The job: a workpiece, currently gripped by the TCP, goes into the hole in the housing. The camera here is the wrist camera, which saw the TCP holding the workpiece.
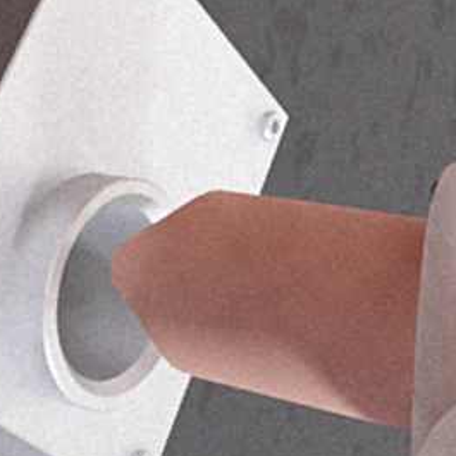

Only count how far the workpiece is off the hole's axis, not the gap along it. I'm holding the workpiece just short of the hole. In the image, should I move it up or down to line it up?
down
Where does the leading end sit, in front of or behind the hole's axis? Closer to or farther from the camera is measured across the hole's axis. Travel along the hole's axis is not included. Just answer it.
In front
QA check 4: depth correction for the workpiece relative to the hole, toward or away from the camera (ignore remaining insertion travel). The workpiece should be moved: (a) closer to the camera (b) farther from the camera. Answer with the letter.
b
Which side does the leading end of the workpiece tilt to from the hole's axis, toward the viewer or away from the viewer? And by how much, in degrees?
Away, 6°
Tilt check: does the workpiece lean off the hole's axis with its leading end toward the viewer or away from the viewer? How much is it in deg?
Away, 6°
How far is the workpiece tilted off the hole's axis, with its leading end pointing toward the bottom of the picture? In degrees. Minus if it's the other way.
-2
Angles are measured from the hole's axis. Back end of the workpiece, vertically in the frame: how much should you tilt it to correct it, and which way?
2°, up
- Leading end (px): (130, 266)
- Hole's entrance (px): (124, 294)
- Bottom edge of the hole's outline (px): (107, 383)
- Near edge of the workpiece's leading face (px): (111, 262)
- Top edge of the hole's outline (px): (140, 207)
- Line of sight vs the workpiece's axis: 47°
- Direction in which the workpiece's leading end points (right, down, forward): [-0.80, -0.08, 0.59]
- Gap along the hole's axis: 3.5 mm
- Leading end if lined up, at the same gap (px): (143, 298)
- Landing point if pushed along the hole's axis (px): (111, 262)
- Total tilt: 7°
